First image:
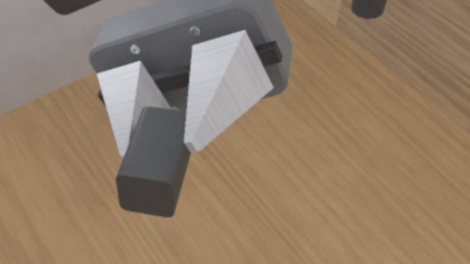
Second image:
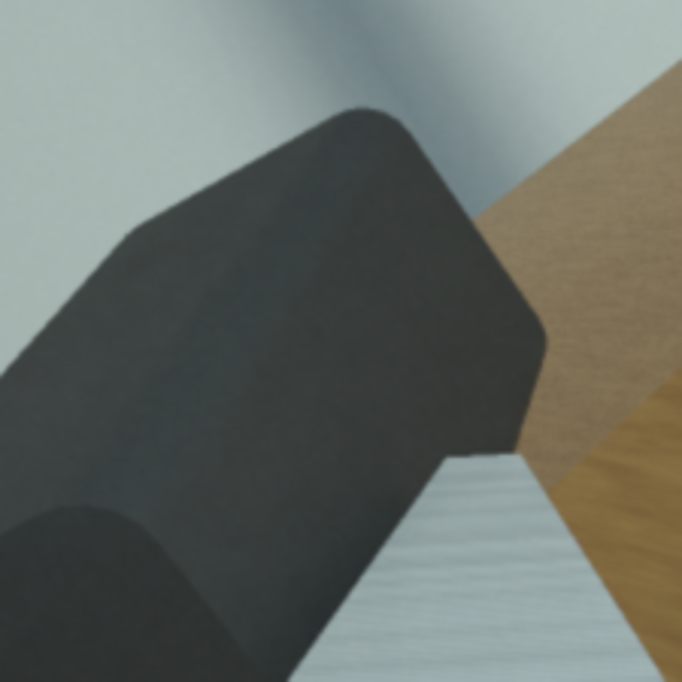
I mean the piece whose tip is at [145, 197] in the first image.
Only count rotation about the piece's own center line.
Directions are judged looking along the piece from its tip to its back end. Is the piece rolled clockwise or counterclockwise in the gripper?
clockwise

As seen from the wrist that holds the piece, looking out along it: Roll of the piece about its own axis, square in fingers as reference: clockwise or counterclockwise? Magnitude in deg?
26.7 degrees counterclockwise

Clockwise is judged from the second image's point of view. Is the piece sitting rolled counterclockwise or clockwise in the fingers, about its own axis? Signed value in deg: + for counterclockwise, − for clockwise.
26.7

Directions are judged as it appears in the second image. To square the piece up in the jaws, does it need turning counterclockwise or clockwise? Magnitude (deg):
26.7 degrees clockwise
